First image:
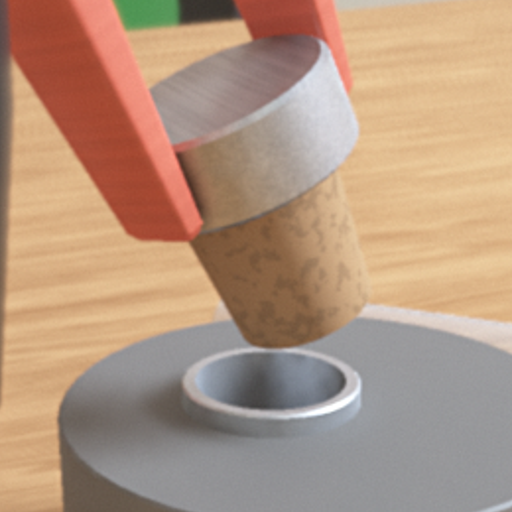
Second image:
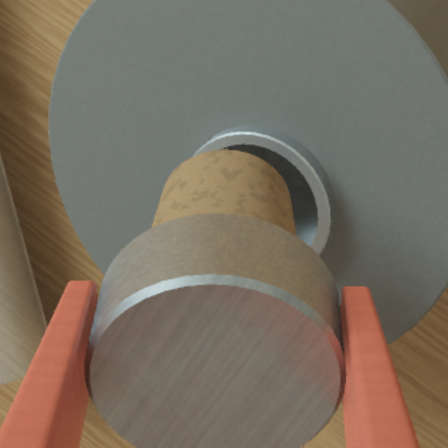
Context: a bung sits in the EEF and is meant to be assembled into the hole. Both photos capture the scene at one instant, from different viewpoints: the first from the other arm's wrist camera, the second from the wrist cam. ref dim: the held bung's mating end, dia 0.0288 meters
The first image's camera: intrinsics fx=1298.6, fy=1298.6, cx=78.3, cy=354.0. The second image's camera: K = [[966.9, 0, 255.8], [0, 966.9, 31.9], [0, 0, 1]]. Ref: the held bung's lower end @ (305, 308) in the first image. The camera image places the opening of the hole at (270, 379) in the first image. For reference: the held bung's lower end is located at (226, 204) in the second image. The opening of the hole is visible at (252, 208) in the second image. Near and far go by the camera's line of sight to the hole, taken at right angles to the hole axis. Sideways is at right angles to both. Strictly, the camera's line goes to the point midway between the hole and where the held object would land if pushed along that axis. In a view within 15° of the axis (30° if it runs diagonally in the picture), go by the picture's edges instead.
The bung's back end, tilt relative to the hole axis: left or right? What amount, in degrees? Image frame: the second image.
Right, 23 degrees
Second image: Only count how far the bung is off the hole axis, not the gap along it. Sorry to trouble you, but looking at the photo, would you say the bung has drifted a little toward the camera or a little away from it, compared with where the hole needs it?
toward
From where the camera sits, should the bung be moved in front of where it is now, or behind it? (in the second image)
behind
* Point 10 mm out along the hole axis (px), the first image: (270, 331)
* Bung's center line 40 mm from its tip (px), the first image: (224, 117)
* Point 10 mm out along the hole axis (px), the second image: (235, 228)
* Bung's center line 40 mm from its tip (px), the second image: (216, 356)
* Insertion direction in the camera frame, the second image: [0.35, -0.24, 0.90]
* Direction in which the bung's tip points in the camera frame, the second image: [0.01, -0.44, 0.90]
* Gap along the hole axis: 1.66 cm
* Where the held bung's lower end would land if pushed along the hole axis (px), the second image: (256, 172)
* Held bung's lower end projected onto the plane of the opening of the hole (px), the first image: (304, 391)
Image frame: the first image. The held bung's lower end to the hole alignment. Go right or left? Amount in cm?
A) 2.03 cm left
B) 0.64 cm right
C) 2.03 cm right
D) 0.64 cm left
D
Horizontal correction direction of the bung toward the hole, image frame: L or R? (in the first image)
L
